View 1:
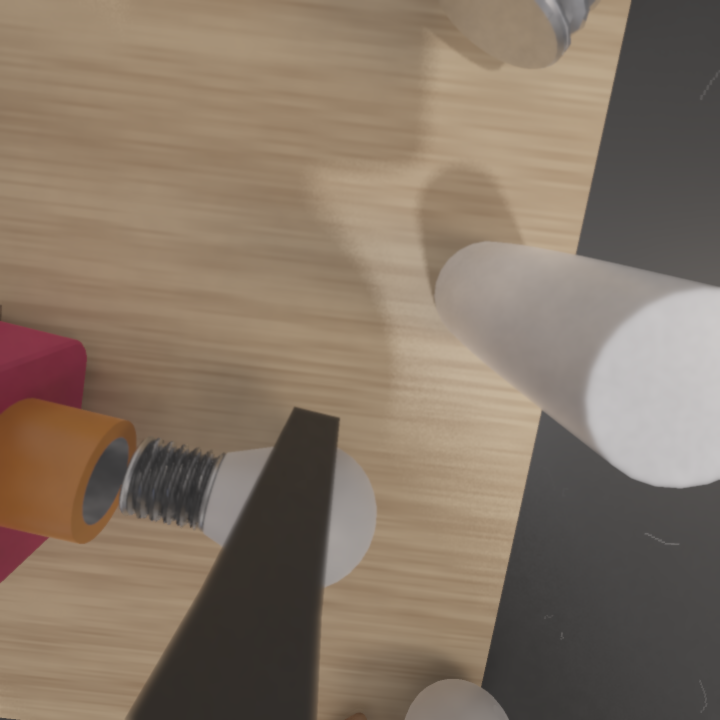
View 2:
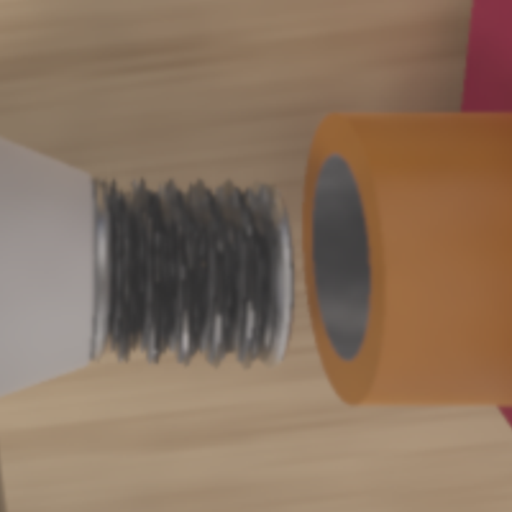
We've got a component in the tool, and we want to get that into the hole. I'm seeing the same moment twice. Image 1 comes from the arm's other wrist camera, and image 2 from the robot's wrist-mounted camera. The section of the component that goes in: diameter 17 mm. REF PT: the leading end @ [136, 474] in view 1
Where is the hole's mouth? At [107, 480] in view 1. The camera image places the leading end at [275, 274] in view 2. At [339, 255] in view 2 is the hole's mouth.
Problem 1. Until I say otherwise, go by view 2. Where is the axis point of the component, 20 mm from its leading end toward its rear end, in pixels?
[54, 267]

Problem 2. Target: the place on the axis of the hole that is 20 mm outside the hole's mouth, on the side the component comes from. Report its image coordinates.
[115, 255]

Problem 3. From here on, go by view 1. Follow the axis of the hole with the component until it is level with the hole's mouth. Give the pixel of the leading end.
[111, 468]

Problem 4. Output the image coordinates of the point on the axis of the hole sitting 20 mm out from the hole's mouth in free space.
[202, 502]

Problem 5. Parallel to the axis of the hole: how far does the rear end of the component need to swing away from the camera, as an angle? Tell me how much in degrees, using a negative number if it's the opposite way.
-2

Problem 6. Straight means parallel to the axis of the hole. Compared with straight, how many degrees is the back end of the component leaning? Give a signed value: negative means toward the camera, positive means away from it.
+2°

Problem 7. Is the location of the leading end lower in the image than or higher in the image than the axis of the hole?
Higher

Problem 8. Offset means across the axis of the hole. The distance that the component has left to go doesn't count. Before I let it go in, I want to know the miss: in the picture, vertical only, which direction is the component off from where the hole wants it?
Up

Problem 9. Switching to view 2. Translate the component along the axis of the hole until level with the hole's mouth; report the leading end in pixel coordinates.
[334, 274]

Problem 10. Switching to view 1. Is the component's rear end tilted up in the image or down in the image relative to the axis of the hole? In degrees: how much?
0 degrees

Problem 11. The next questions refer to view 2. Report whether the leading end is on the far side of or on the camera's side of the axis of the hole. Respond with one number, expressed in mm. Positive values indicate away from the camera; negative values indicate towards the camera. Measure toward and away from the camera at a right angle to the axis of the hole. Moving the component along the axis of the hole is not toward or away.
1.9

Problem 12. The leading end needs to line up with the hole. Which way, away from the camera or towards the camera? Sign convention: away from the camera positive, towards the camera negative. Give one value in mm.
-1.9
